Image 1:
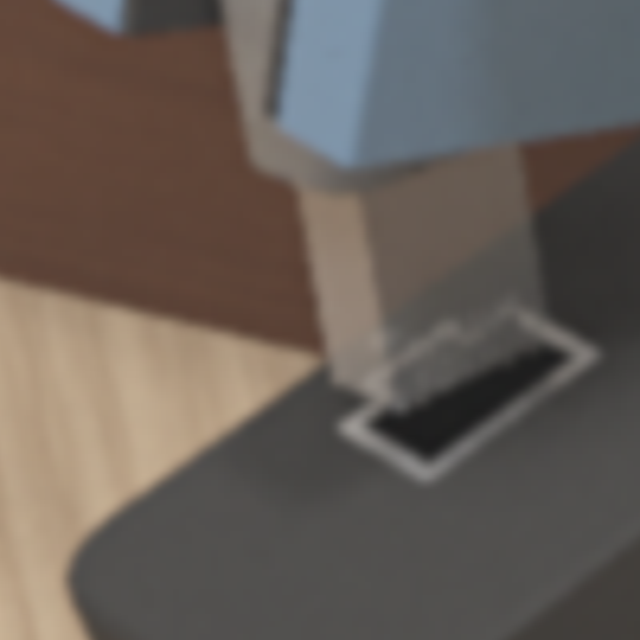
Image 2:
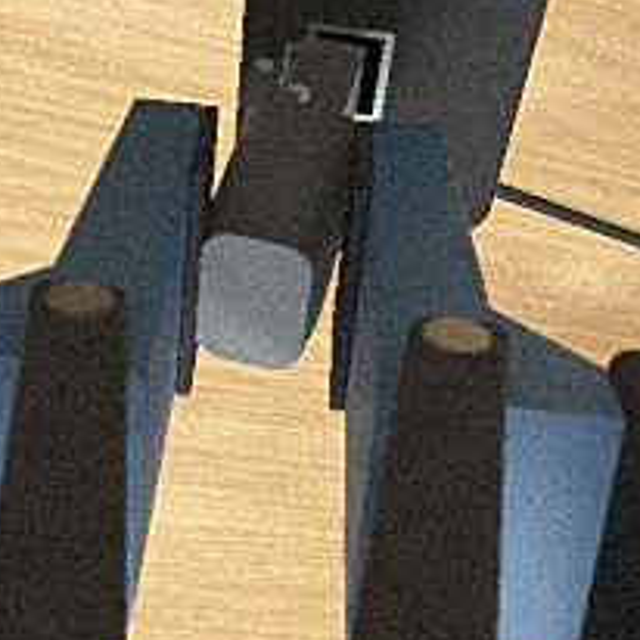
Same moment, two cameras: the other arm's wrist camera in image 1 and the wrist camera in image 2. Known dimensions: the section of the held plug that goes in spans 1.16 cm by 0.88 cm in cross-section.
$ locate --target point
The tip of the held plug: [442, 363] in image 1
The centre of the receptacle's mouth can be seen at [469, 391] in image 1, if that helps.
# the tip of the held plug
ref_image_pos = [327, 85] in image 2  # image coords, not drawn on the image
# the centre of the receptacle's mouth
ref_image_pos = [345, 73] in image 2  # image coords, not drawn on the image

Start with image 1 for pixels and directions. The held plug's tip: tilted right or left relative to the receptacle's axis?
Left

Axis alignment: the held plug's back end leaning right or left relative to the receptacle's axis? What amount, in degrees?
8 degrees right

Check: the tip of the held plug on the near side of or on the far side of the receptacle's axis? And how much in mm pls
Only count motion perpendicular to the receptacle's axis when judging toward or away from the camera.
1.3 mm to the far side

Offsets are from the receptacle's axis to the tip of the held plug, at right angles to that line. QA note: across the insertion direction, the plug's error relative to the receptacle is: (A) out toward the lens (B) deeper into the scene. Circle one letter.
B

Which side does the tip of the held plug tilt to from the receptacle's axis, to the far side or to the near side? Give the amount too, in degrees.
11 degrees to the near side

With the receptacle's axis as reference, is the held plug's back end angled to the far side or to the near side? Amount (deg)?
11 degrees to the far side

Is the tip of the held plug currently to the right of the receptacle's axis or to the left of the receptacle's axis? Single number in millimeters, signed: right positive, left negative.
-1.0

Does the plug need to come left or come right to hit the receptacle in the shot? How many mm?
Right, 1.0 mm

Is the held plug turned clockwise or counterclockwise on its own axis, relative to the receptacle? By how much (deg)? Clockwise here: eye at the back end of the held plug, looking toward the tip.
0 degrees
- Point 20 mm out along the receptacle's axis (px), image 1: [380, 129]
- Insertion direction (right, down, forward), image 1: [0.24, 0.81, 0.54]
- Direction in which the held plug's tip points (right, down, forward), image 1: [0.13, 0.92, 0.36]
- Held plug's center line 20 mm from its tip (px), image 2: [287, 200]
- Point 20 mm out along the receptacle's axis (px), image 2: [323, 222]
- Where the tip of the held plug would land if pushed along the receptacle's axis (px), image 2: [329, 73]
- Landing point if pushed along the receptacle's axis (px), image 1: [449, 384]
